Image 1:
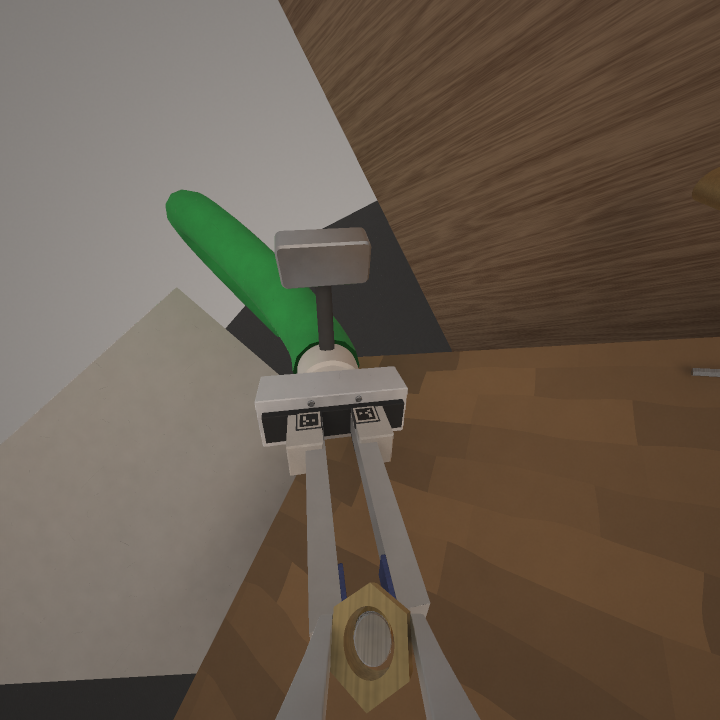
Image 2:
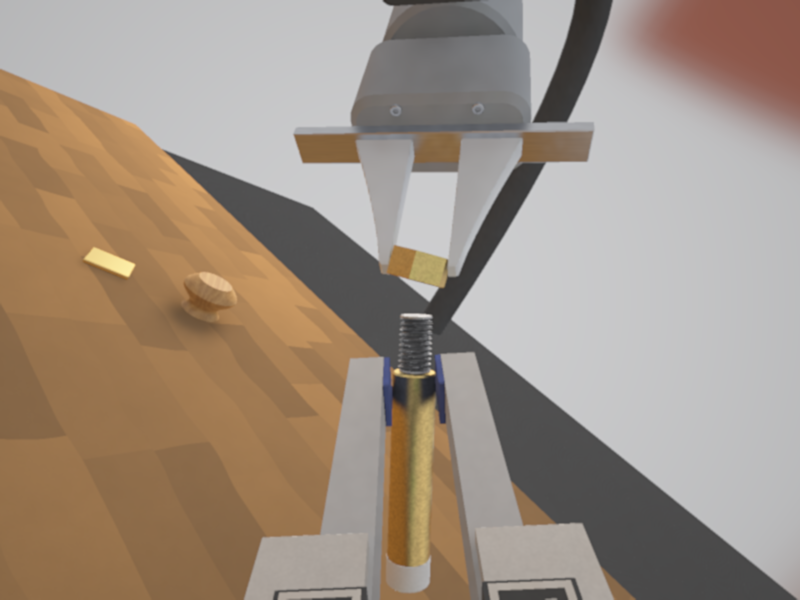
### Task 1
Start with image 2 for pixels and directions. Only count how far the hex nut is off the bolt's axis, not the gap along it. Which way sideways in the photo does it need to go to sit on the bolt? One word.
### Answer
right

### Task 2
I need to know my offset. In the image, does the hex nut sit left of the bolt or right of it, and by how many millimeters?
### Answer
Left of it, 1 mm

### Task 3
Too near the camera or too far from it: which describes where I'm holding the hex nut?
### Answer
Too near the camera.

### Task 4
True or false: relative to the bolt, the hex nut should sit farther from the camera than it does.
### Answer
True

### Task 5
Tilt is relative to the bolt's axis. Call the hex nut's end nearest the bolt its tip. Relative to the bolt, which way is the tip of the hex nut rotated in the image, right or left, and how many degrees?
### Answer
Left, 13 degrees

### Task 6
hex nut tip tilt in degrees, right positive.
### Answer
-13
